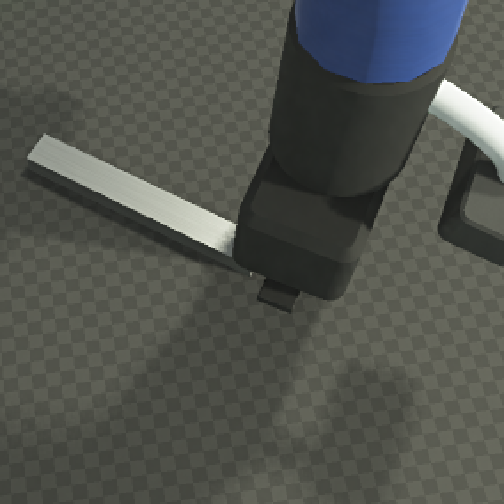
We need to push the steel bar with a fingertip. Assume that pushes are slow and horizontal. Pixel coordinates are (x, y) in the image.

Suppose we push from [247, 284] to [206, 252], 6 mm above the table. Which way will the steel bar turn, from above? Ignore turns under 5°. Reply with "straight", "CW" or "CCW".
straight

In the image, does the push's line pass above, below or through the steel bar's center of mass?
Through it

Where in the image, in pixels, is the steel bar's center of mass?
[144, 203]
